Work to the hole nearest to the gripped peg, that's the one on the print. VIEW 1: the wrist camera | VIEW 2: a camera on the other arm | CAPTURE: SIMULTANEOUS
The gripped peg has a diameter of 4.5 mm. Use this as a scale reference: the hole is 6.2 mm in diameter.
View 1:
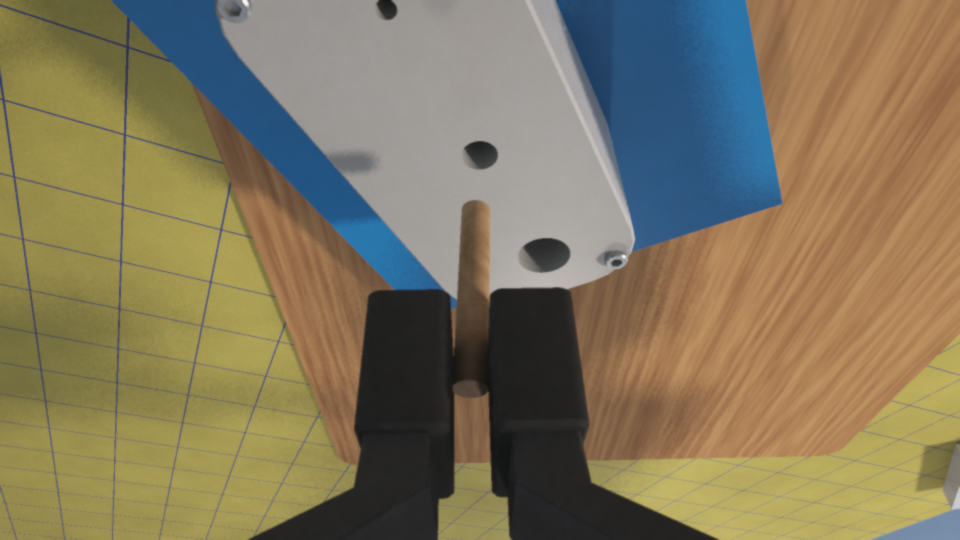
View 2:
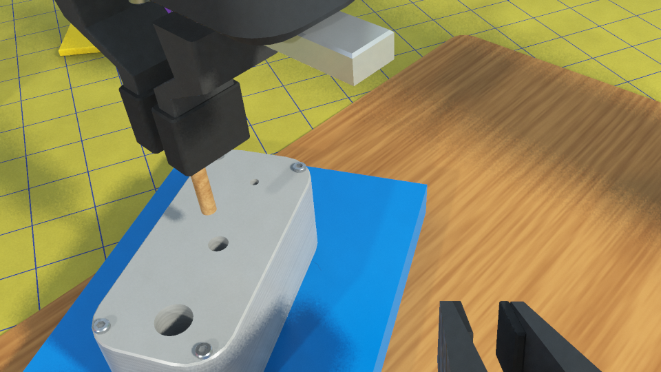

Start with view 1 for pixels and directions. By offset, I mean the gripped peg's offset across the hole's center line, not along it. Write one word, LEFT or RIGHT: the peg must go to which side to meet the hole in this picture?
RIGHT
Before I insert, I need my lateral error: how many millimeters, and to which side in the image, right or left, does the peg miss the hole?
0.9 mm, left
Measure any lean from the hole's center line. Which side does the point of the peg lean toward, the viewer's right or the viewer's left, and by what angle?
The viewer's right, 2°
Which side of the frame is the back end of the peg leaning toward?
Left
